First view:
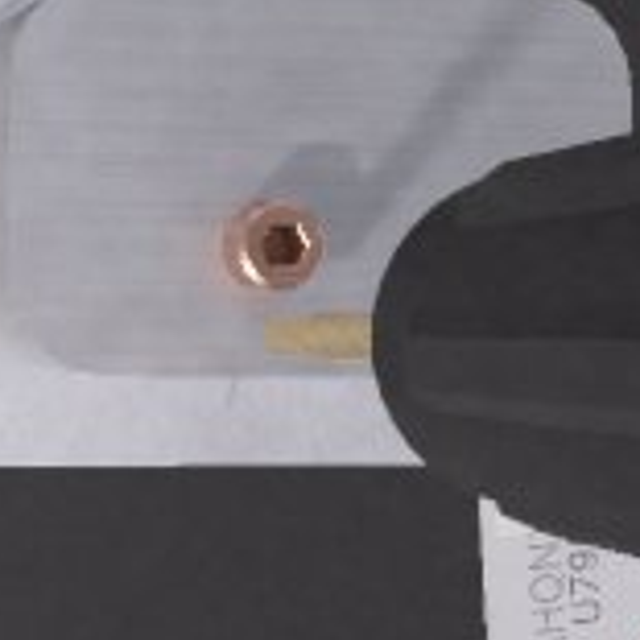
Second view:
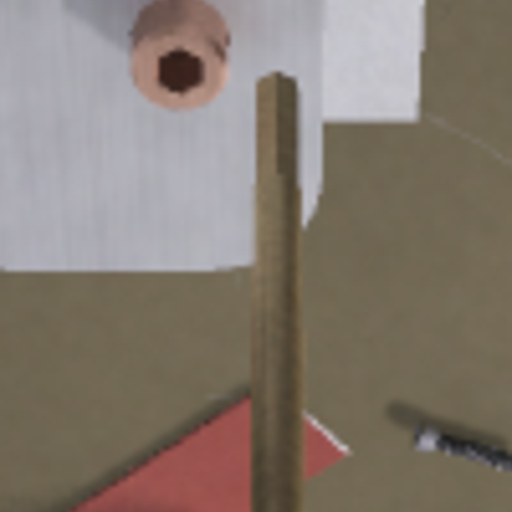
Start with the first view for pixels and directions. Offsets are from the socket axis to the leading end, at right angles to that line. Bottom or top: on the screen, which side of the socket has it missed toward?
bottom
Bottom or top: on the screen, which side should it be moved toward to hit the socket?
top
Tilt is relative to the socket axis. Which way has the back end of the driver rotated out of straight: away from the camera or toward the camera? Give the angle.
Toward the camera, 6°
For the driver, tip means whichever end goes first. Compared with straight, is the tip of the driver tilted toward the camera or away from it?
The tip is tilted 6° away from the camera.
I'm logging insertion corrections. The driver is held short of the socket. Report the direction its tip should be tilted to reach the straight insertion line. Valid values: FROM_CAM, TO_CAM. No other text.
TO_CAM
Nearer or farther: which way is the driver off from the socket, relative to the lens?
Nearer
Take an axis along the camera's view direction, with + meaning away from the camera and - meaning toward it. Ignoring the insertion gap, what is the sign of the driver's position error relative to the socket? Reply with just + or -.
-
